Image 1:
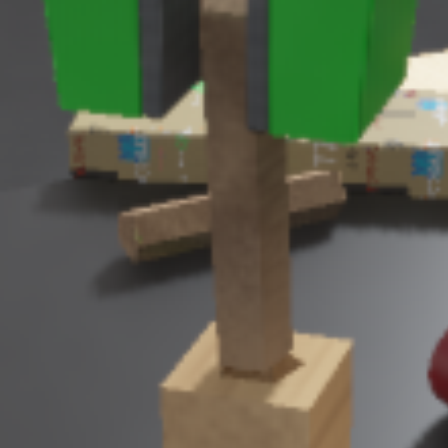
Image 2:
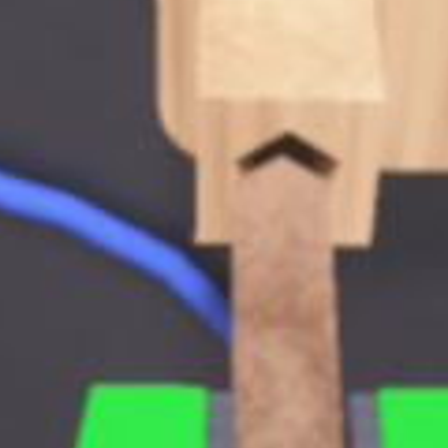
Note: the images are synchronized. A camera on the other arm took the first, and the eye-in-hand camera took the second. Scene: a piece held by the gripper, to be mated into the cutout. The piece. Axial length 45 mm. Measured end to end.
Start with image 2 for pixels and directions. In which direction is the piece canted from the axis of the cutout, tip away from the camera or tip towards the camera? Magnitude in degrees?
Towards, 6°

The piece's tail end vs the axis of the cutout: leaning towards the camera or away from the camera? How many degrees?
Away, 6°

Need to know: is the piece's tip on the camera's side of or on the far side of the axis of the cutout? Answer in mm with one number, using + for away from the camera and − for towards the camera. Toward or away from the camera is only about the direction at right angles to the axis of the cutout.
0.7

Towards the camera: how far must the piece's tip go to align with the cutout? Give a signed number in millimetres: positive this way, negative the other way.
0.7

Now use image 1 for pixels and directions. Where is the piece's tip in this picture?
(252, 354)

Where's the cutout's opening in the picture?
(259, 363)

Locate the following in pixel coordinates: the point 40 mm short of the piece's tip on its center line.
(238, 44)

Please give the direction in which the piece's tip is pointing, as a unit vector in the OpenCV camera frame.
[0.00, 0.77, 0.64]

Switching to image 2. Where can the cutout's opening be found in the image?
(286, 174)

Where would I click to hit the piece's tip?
(280, 188)

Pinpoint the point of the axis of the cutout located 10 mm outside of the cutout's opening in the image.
(289, 237)

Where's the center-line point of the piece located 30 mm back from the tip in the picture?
(286, 426)

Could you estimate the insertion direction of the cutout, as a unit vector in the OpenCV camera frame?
[0.02, -0.66, 0.75]

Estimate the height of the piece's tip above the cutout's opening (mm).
1.4 mm

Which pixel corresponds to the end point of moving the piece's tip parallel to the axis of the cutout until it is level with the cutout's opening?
(279, 179)

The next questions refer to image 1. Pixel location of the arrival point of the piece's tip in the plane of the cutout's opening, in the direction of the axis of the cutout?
(252, 365)
